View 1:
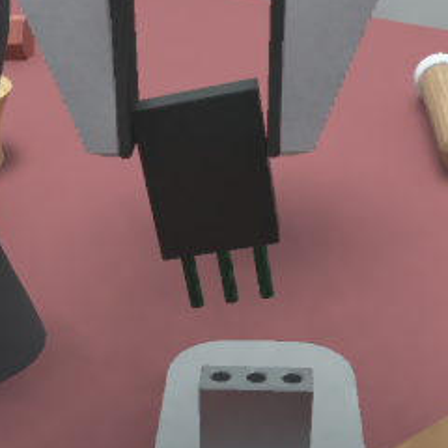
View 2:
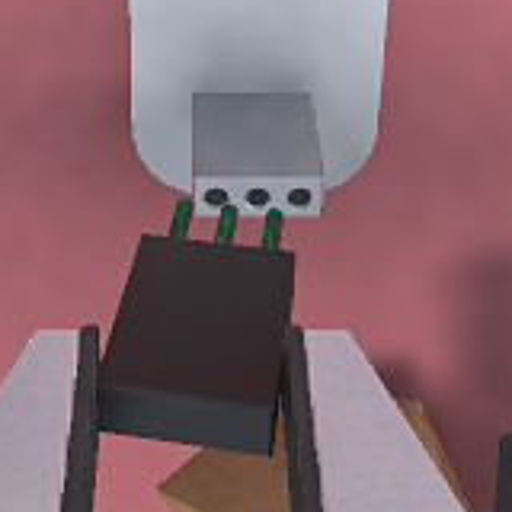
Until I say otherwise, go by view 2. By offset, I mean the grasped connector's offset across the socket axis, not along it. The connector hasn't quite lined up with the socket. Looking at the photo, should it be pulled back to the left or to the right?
It should be pulled back to the right.
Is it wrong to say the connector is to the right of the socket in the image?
Yes
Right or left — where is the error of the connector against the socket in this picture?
Left
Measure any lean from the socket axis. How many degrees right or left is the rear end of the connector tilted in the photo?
10° left.
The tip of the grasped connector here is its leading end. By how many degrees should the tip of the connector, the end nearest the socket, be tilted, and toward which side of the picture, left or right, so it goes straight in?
10° to the left
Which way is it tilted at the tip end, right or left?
right
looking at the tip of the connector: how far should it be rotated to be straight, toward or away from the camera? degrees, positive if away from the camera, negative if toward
-3°
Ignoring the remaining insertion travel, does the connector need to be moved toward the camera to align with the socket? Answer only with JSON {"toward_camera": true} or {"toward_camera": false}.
{"toward_camera": false}
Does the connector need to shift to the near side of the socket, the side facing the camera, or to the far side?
far
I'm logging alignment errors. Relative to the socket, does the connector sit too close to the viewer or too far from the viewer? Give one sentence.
It sits too close to the viewer.
